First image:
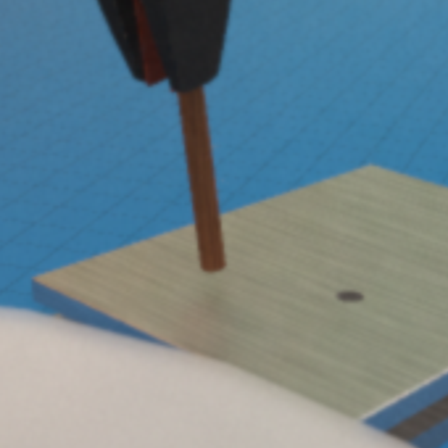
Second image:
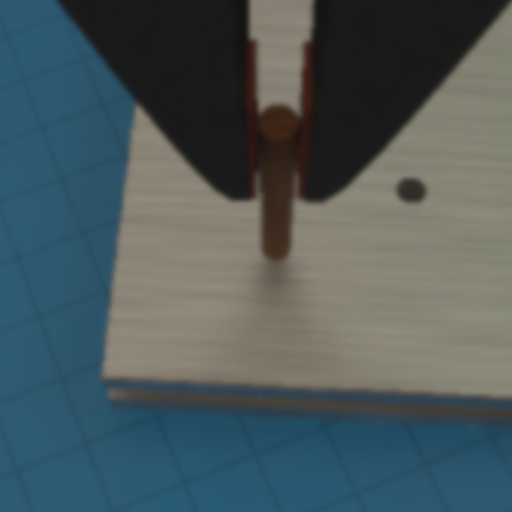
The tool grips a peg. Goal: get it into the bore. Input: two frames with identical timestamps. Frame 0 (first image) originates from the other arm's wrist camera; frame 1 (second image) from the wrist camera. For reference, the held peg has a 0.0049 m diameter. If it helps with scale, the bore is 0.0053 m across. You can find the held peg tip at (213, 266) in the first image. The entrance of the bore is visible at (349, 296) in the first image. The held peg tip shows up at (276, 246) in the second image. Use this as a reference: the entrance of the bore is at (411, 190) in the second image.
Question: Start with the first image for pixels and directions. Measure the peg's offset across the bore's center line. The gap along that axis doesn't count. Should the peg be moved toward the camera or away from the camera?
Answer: toward the camera
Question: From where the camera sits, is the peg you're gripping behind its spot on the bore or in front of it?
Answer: Behind
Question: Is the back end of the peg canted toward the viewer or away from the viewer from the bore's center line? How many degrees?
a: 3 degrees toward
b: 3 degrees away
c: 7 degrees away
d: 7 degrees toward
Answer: d
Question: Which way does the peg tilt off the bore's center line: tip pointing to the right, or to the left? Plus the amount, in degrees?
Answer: Right, 6 degrees
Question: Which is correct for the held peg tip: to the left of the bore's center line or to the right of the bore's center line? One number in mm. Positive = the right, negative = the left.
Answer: -26
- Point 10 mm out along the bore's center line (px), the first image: (352, 247)
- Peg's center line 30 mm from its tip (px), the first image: (194, 121)
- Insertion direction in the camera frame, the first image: [-0.04, 0.93, 0.37]
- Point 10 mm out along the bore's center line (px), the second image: (418, 159)
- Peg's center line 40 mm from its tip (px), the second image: (278, 145)
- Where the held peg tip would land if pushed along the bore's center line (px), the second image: (275, 257)
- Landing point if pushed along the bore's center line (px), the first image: (213, 283)
